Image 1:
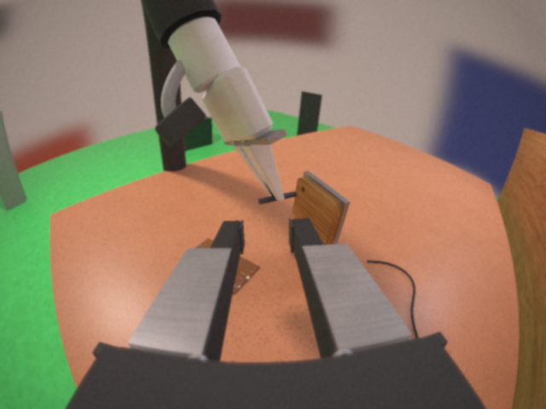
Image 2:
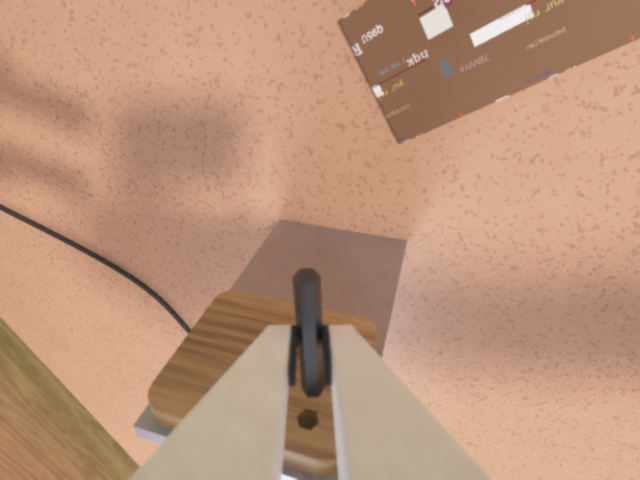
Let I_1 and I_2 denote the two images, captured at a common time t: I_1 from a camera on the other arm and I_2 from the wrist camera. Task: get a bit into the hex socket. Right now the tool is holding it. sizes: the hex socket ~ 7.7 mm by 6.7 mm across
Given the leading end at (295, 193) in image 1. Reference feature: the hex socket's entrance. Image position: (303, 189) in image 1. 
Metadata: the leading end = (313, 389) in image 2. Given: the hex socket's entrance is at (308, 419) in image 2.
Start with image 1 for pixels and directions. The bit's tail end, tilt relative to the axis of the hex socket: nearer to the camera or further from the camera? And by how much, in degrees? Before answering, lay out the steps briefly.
If it were straight, the bit would be seen about 59° from end-on
It's seen about 58° from end-on
Its tail end leans 59 - 58 = 1° nearer to the camera, so its leading end points further from the camera
So: Nearer, 1°

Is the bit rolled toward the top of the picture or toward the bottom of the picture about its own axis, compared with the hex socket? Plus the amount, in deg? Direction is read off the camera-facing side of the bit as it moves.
Up, 18°

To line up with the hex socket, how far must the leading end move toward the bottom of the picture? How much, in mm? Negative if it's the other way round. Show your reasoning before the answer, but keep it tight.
Leading end at (295, 193), hex socket at (303, 189)
Gap along the axis ≈ 9.6 mm
Pushed straight in, it lands at (302, 192)
Its miss has a component of 3.0 px toward the bottom of the picture
Scale that way ≈ 0.84 px/mm
Offset = 3.0 / 0.84 = 3.6 mm
So: -3.6

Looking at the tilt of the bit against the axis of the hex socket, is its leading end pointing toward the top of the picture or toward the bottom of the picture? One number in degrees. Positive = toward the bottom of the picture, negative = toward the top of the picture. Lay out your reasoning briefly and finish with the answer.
Leading end at (295, 193)
30 mm back along its center line: (273, 198)
If it were straight, that would be at (273, 198)
The difference has a component of 0.2 px toward the bottom of the picture
At about 0.89 px/mm, that's 0.2 / 0.89 = 0.2 mm
Its tail end leans asin(0.2 / 30) = 0° that way
So: 0

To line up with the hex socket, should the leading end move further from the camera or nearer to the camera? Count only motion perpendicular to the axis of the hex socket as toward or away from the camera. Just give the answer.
Nearer

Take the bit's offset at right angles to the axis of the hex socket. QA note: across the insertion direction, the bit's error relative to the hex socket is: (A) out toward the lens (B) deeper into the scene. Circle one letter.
B
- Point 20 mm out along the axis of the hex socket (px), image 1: (288, 191)
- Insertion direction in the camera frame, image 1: [0.90, -0.19, 0.39]
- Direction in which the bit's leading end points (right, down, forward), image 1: [0.89, -0.20, 0.41]
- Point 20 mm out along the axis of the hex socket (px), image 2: (306, 381)
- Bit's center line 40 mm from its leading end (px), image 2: (307, 297)
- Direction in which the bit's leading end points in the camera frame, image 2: [0.03, 0.82, 0.58]
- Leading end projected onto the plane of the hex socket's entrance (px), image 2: (313, 407)
